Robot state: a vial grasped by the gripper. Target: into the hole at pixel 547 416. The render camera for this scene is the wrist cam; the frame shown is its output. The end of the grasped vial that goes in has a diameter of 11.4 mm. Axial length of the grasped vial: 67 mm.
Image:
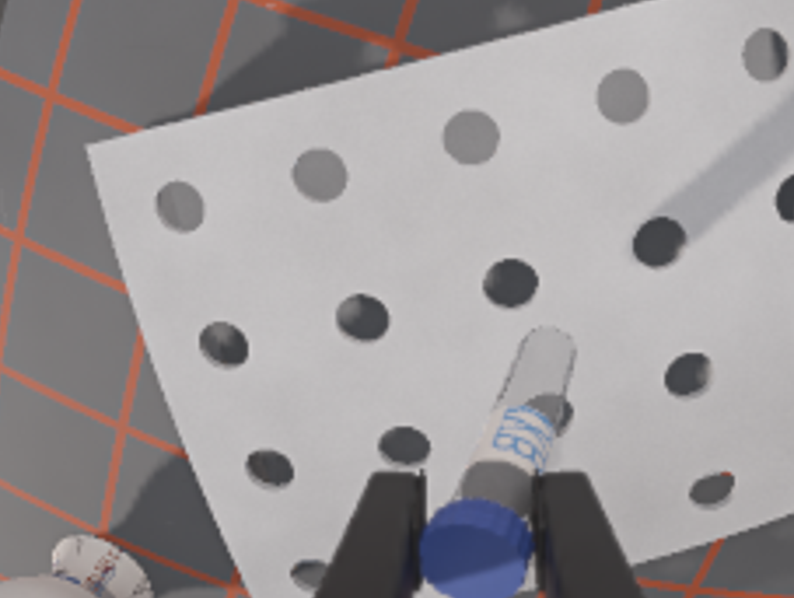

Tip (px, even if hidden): [548, 350]
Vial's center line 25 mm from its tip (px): [527, 411]
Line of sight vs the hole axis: 27°
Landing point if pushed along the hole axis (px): [542, 321]
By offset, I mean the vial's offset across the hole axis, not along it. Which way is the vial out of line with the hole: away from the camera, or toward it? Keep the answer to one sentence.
It is out of line toward the camera.
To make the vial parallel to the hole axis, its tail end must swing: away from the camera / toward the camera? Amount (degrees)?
1° toward
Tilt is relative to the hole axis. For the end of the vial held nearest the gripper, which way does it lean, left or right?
left
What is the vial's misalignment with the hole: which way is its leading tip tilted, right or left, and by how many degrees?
Right, 13 degrees
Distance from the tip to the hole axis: 24 mm
